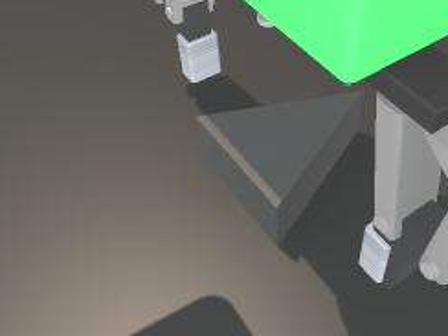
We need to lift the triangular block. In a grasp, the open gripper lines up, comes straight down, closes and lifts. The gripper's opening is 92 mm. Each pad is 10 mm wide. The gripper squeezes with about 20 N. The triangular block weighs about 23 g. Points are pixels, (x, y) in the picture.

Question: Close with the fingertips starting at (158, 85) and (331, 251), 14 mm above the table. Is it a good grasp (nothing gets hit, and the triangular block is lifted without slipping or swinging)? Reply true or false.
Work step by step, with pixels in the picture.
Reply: Way in: clear.
The fingers overlap it by 7 mm from their tips.
Width at the pads: 44 mm
Once gripped, the pads press on it about 5° from head-on.
Weight: about 23 g
Center of mass: (280, 155), 15 mm horizontally from the middle of where it's gripped
The pads can hold that.
Answer: true
